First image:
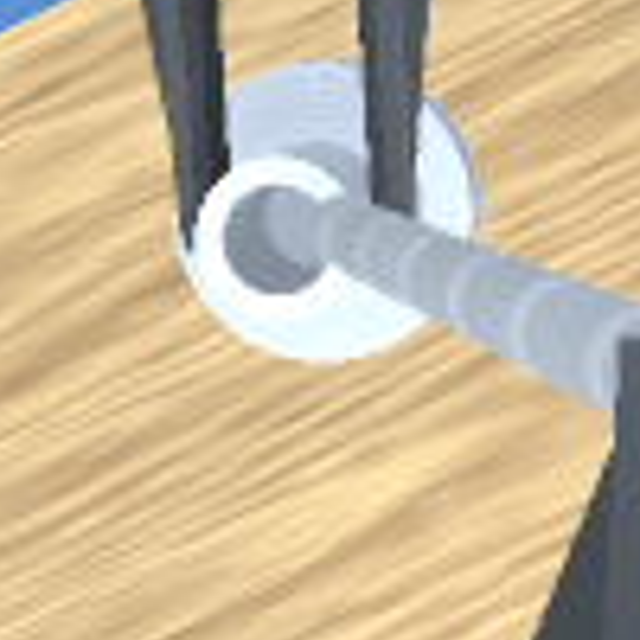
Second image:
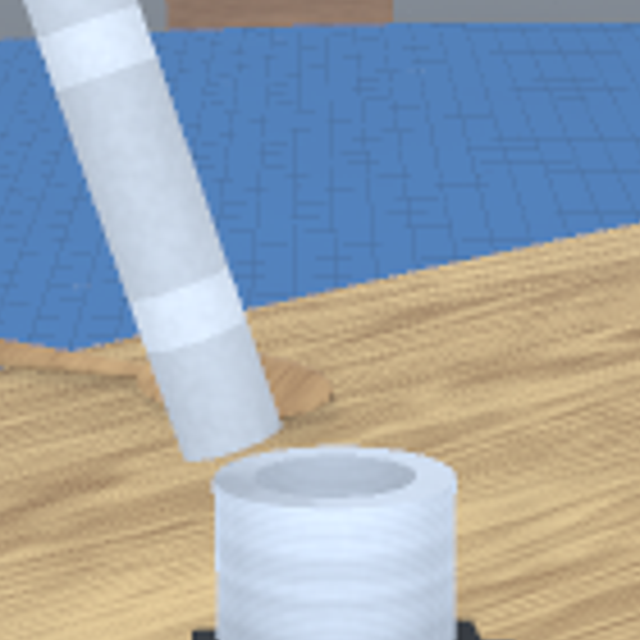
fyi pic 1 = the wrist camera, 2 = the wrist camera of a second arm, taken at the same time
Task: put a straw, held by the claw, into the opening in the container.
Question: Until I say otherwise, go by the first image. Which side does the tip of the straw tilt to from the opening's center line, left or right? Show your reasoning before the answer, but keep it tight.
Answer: Tip at (342, 230)
50 mm back along its center line: (452, 280)
If it were straight, that would be at (269, 283)
The difference has a component of 180.1 px right
At about 12.23 px/mm, that's 180.1 / 12.23 = 14.7 mm
Its rear end leans asin(14.7 / 50) = 17° that way, so its tip points left
Final answer: left
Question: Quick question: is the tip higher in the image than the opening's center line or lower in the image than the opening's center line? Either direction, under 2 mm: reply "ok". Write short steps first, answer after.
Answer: Tip at (342, 230), opening at (277, 239)
Gap along the axis ≈ 2.9 mm
Pushed straight in, it lands at (345, 228)
Its miss has a component of 11.7 px up in the image
Scale that way ≈ 9.73 px/mm
Offset = 11.7 / 9.73 = 1.2 mm
Final answer: ok
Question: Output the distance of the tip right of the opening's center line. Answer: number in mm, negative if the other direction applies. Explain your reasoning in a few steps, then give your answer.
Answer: Tip at (342, 230), opening at (277, 239)
Gap along the axis ≈ 2.9 mm
Pushed straight in, it lands at (345, 228)
Its miss has a component of 68.6 px right
Scale that way ≈ 9.65 px/mm
Offset = 68.6 / 9.65 = 7.1 mm
Final answer: 7.1
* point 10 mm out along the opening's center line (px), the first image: (262, 249)
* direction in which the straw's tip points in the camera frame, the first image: [-0.29, -0.09, 0.95]
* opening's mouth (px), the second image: (334, 475)
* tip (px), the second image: (232, 441)
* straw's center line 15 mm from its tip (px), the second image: (162, 237)
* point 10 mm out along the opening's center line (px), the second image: (333, 336)
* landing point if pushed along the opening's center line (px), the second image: (233, 481)
